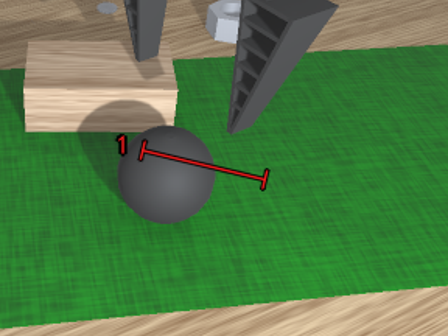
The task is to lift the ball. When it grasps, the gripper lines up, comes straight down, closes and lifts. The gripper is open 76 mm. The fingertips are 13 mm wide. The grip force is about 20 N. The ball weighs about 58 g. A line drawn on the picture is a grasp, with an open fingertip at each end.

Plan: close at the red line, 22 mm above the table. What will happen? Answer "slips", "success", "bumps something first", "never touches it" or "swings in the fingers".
bumps something first
